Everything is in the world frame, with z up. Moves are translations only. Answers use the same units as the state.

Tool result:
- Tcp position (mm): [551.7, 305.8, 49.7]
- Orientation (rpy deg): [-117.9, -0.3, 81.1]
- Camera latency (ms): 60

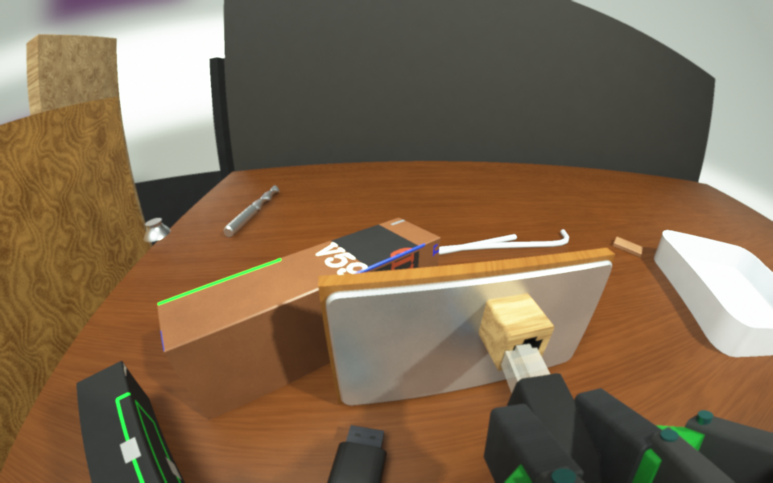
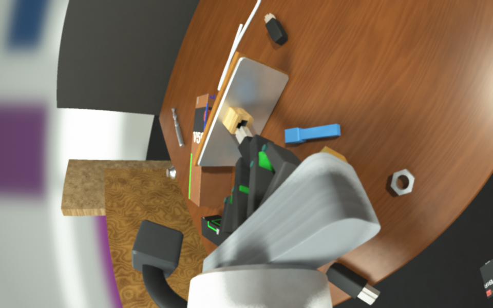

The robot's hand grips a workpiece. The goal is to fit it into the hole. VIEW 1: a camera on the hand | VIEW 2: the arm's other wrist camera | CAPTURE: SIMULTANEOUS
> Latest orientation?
[-117.9, -0.3, 81.1]

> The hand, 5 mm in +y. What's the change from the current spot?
[0.0, 5.0, 0.0]
